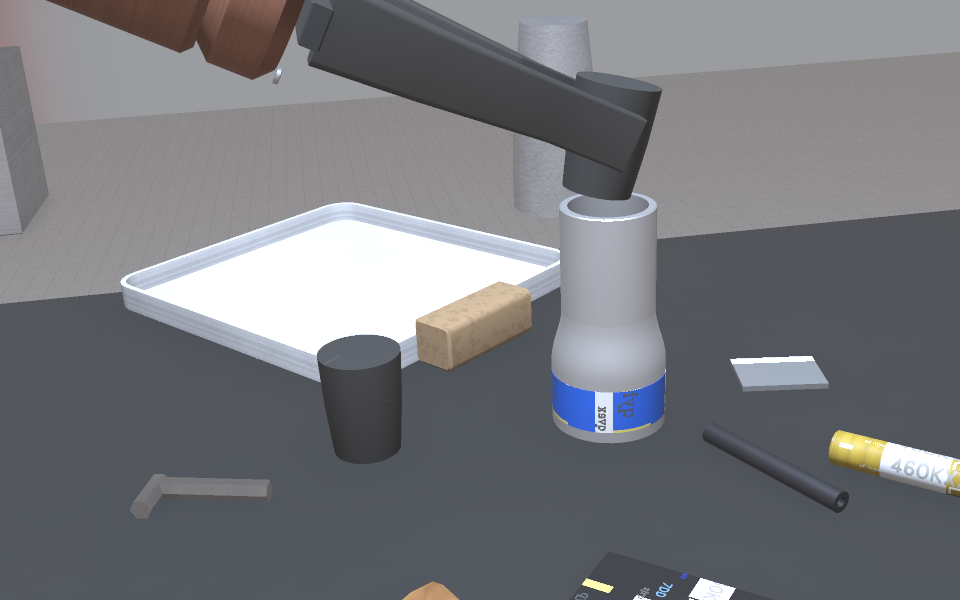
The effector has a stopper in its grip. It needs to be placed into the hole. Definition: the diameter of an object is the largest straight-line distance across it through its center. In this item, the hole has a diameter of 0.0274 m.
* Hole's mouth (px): (607, 204)
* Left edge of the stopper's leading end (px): (562, 183)
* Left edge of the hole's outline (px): (567, 205)
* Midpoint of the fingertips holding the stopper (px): (616, 132)
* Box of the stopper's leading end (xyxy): [562, 180, 630, 200]
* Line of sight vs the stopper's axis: 77°
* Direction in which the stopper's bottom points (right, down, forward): [-0.17, 0.93, 0.33]
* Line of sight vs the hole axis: 72°
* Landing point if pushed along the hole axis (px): (596, 203)
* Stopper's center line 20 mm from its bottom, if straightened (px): (595, 131)

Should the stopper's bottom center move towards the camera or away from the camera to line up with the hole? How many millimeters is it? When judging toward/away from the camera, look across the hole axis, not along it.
1.4 mm towards

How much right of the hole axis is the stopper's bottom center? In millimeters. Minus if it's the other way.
-3.8

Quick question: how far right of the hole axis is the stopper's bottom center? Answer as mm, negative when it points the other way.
-3.8

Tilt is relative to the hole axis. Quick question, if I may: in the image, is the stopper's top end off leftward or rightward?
It is off 12° rightward.

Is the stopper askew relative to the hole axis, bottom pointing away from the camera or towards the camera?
Towards
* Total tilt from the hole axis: 13°
